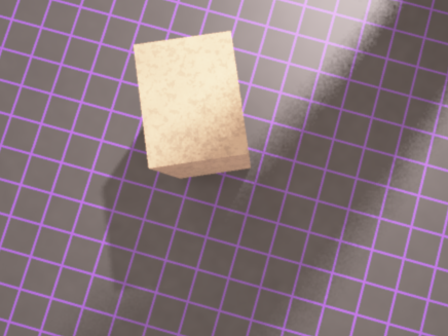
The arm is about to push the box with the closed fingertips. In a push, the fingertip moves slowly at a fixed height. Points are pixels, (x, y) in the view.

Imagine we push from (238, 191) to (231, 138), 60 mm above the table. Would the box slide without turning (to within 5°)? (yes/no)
no
